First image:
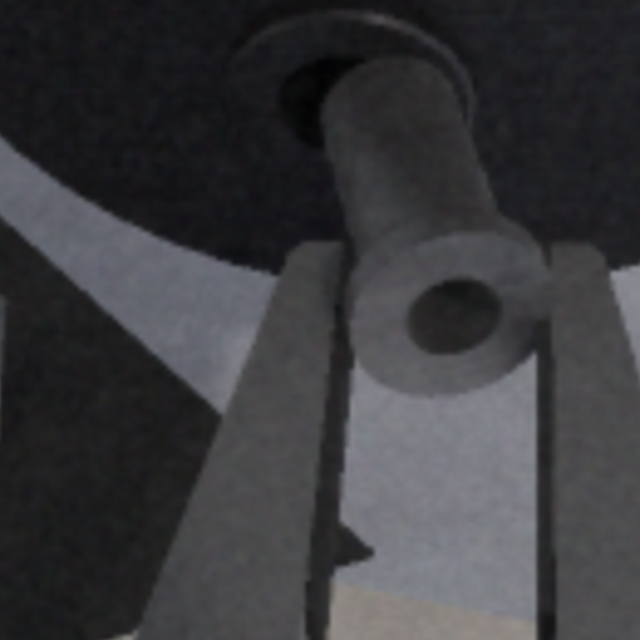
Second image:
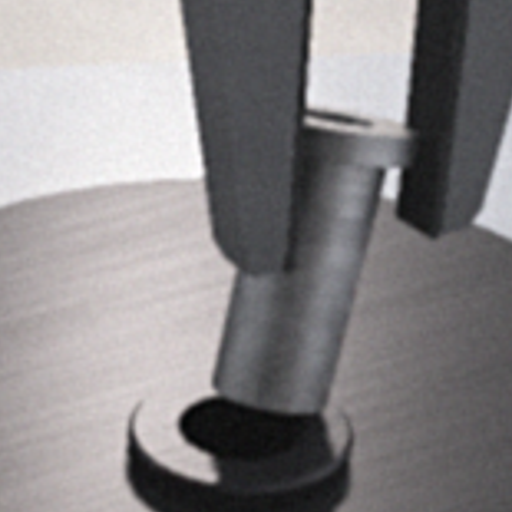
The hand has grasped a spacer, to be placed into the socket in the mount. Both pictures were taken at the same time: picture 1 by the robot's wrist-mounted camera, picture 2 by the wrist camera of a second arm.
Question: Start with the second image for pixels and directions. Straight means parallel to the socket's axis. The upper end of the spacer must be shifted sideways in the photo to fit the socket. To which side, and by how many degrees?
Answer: Left, 7°

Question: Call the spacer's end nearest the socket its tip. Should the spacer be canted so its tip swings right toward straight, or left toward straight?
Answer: Right

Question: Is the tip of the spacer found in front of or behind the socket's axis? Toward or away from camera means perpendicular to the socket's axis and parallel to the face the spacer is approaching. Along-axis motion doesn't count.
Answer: behind

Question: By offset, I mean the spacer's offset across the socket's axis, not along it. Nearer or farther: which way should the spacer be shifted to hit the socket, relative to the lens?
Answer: Nearer

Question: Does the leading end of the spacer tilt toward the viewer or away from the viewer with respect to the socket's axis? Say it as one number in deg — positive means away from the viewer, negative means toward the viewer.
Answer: -16

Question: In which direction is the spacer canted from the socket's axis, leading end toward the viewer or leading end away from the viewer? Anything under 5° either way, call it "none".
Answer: toward
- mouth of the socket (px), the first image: (348, 106)
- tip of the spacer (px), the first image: (388, 112)
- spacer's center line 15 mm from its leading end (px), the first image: (437, 265)
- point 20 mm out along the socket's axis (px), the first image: (322, 364)
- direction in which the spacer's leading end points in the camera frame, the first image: [-0.23, -0.47, 0.85]
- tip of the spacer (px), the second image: (268, 393)
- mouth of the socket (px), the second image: (240, 426)
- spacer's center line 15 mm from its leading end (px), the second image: (319, 183)
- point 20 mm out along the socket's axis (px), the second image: (268, 163)
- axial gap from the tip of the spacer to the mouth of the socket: 0.15 cm
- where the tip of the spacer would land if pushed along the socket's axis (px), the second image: (266, 411)
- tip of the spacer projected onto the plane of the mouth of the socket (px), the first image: (389, 96)
